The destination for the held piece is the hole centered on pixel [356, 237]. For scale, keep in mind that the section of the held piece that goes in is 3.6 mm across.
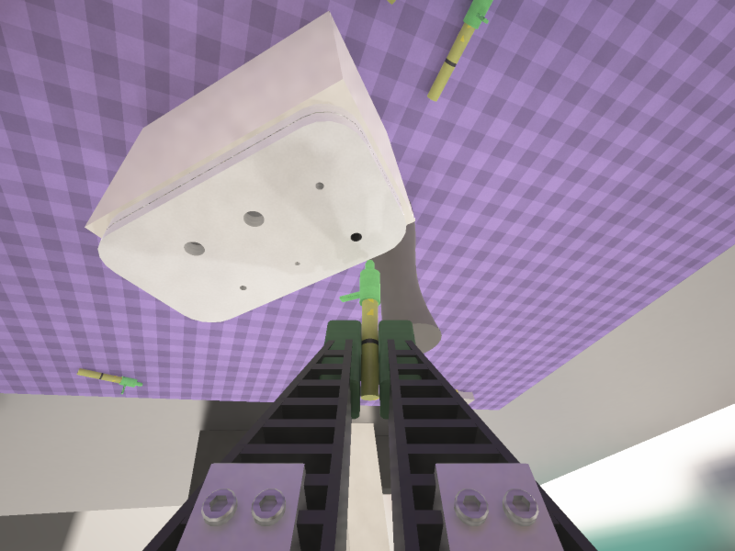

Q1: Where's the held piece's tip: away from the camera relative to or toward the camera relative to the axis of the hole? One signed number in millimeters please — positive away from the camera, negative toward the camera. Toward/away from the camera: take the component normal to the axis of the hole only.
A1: +11.1
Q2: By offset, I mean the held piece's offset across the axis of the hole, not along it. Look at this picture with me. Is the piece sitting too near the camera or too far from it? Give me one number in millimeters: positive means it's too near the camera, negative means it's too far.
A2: -11.1 mm
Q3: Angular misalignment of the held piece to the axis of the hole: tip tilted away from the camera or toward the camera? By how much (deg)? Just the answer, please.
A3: Toward, 6 degrees
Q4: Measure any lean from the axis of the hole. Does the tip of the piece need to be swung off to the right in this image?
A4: No.
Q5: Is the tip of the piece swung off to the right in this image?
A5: Yes.
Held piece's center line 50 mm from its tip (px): [369, 385]
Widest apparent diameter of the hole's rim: 11 px
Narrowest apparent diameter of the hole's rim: 8 px
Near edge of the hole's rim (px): [355, 233]
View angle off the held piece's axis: 52 degrees
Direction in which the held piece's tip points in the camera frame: [0.00, -0.82, 0.58]
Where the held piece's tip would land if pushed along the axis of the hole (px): [368, 255]
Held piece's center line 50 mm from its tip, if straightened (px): [390, 377]
